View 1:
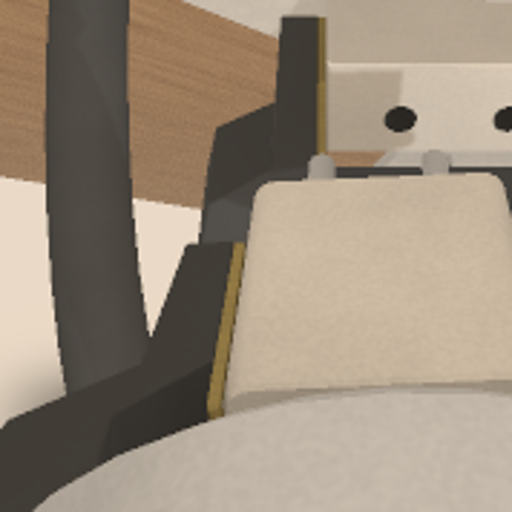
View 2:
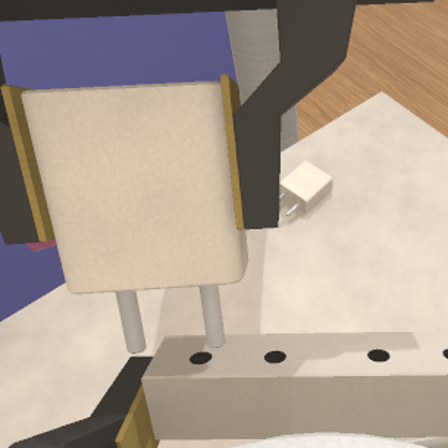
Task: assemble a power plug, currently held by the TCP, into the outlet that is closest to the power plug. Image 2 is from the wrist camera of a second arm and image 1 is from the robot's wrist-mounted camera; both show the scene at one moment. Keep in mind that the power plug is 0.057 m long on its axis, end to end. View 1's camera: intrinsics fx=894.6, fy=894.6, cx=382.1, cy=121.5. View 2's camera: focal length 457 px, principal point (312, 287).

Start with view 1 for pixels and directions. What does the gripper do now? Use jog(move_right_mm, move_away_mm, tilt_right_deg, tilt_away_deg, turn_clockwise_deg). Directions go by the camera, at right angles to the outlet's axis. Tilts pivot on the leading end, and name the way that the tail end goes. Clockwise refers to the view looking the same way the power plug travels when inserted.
jog(14.0, -2.0, 1, 7, 4)
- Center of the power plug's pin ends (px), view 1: (377, 160)
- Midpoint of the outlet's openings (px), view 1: (454, 119)
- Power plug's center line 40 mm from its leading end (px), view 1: (385, 332)
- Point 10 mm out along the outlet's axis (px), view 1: (462, 157)
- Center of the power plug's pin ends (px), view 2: (177, 347)
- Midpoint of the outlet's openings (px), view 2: (238, 357)
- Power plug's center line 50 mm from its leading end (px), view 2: (140, 128)
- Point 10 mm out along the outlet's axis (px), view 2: (234, 323)
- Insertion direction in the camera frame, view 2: [0.02, 0.90, 0.44]
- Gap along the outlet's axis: 6.0 mm
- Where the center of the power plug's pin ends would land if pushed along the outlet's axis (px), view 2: (180, 368)
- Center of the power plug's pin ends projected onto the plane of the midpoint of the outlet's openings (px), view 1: (376, 138)
